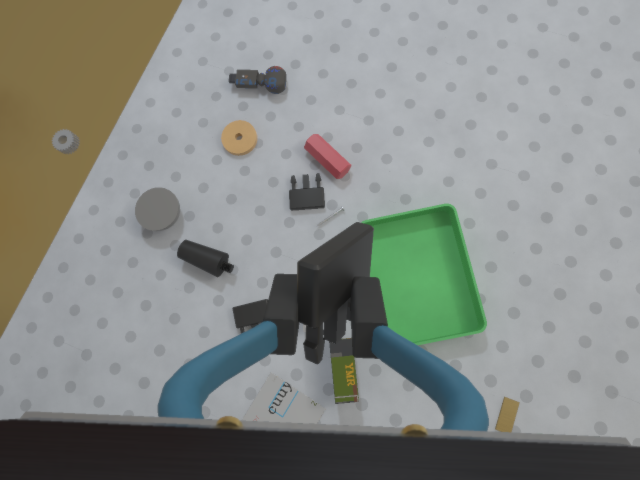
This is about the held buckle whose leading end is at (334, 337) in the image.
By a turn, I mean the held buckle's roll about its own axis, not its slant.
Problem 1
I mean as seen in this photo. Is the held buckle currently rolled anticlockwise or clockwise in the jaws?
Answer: clockwise

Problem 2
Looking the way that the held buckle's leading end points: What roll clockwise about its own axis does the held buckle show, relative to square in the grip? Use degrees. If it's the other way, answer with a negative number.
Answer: 30
